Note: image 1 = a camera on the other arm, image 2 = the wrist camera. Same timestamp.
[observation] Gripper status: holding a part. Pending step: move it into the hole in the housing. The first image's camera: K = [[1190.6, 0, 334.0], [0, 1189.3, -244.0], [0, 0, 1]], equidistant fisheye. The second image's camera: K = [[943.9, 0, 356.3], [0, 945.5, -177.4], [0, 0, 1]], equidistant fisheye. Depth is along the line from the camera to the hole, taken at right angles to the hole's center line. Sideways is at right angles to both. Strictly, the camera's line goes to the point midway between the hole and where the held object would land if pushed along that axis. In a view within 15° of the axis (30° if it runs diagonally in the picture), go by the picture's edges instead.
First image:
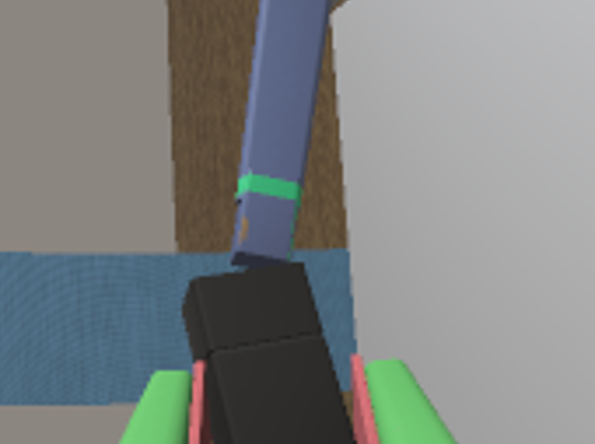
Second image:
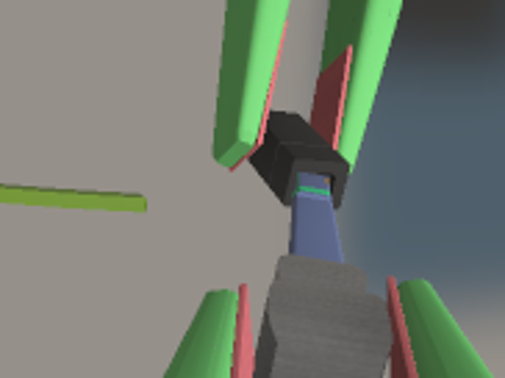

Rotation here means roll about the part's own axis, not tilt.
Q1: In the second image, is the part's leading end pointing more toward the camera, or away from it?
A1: Away

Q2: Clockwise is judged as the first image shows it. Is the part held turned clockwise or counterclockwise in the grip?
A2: Counterclockwise

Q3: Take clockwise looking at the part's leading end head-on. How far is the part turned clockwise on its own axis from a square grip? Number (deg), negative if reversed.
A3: -14

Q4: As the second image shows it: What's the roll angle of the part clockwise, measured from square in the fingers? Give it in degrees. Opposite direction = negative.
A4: 14
